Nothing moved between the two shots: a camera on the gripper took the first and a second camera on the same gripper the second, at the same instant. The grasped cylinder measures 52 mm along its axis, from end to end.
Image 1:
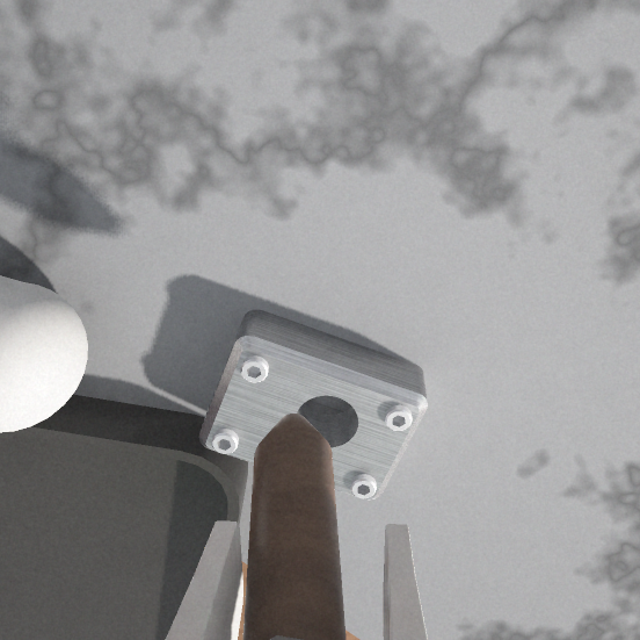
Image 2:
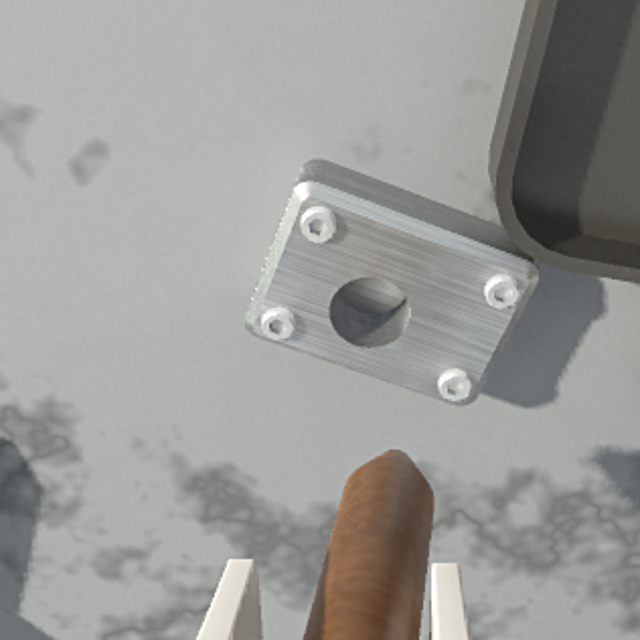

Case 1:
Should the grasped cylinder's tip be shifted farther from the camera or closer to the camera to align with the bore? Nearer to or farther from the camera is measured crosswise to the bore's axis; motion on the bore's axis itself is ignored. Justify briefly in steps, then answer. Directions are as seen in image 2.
Image 2: tip at (395, 463), bore at (369, 313)
Image 1: tip at (293, 424), bore at (326, 422)
Let g be the gap along the axis, d the offset away from image 2's camera, and s the offset to the right in image 2
s ≈ 5.4 mm
In image 2 it looks 21.5 mm out along the axis: 0.51 g + 0.86 d - 0.03 s = 21.5
In image 1 it looks 0.8 mm out along the axis: 0.63 g - 0.78 d + 0.02 s = 0.8
Solving: g = 18.6 mm, d = 14.1 mm
Answer: closer
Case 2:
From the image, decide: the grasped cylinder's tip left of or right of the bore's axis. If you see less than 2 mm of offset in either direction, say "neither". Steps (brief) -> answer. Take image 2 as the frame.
Tip at (395, 463), bore at (369, 313)
Gap along the axis ≈ 18.6 mm
Pushed straight in, it lands at (397, 387)
Its miss has a component of 32.6 px right
Scale that way ≈ 6.02 px/mm
Offset = 32.6 / 6.02 = 5.4 mm
Answer: right
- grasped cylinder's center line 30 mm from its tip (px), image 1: (294, 580)
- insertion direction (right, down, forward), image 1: [0.01, -0.35, 0.94]
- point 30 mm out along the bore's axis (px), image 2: (358, 433)
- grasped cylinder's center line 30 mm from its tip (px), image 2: (363, 633)
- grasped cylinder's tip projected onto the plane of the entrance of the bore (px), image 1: (302, 362)
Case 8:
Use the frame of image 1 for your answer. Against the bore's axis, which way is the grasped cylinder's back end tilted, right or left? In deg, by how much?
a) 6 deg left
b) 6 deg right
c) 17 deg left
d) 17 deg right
b
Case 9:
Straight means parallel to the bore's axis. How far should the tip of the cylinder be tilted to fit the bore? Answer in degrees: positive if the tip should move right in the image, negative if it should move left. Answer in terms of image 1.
+6°
